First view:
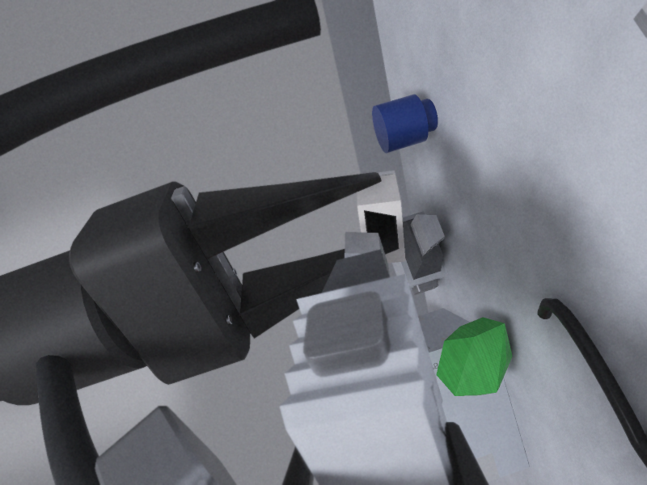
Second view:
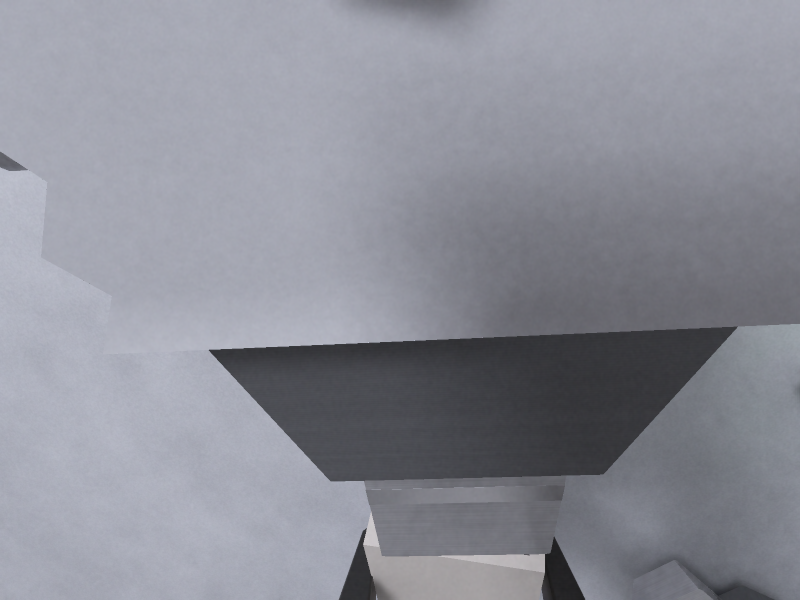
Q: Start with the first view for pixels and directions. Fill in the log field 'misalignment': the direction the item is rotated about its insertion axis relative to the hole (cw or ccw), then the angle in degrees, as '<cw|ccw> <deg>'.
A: ccw 9
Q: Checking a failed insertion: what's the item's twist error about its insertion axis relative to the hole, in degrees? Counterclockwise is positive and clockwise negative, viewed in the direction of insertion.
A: 9°
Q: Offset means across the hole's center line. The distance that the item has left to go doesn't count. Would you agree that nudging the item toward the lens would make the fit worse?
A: No
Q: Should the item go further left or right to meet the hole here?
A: right
